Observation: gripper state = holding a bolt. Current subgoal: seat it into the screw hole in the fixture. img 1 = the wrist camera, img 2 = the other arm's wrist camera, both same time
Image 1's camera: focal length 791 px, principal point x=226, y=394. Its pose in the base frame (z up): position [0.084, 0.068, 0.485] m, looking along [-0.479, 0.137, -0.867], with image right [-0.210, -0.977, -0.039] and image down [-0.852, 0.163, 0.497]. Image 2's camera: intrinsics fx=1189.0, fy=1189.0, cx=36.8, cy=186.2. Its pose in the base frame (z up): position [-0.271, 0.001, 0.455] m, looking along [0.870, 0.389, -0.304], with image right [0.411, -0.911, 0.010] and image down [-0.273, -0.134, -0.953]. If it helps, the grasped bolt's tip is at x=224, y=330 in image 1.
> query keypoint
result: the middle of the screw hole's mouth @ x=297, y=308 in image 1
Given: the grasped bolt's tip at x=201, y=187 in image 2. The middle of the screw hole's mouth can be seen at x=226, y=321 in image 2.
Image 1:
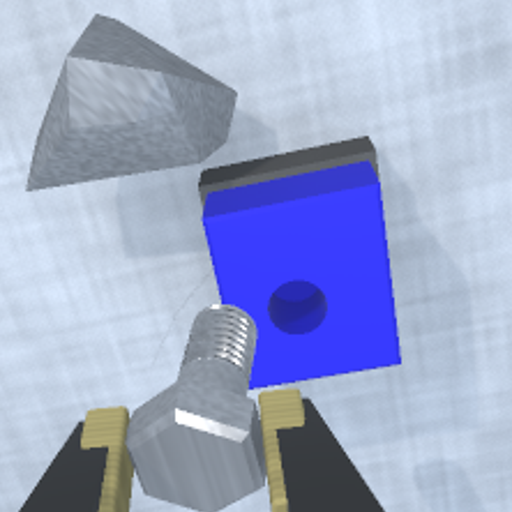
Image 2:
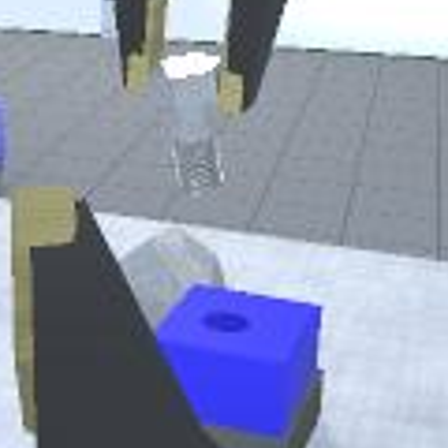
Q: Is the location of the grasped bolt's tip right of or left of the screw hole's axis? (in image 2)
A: left
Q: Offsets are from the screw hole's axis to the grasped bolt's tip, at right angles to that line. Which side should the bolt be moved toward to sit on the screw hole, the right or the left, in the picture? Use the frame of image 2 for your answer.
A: right
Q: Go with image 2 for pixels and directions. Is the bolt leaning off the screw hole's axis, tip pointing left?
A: no
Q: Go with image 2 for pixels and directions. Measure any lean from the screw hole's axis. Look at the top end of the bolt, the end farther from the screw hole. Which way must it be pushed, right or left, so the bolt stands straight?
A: Right
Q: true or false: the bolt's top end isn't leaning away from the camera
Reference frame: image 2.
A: true
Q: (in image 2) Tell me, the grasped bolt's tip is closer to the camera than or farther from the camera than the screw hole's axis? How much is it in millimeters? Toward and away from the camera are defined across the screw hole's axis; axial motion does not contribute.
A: farther, 15 mm
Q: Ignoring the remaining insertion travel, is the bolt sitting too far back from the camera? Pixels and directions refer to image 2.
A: Yes.
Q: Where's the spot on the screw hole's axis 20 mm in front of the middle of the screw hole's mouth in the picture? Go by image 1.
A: x=301, y=349
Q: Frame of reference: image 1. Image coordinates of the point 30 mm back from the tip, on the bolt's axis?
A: x=198, y=446
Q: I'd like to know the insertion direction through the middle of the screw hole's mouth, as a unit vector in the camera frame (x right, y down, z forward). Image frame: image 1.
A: [0.04, -0.50, 0.87]
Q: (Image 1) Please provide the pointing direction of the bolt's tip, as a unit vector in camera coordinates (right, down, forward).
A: [0.13, -0.64, 0.76]
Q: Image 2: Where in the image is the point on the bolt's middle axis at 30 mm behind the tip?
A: x=187, y=83
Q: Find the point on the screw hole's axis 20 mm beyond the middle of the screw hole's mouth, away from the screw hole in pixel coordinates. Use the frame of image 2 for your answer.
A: x=230, y=251
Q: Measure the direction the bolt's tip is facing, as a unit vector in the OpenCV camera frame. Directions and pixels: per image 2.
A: [0.17, 0.91, 0.38]
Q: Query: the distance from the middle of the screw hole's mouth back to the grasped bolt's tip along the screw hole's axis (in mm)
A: 32 mm
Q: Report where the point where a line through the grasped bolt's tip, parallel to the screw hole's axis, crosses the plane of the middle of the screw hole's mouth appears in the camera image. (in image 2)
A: x=195, y=297
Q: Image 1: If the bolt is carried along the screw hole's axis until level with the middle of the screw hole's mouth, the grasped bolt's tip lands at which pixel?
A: x=230, y=265
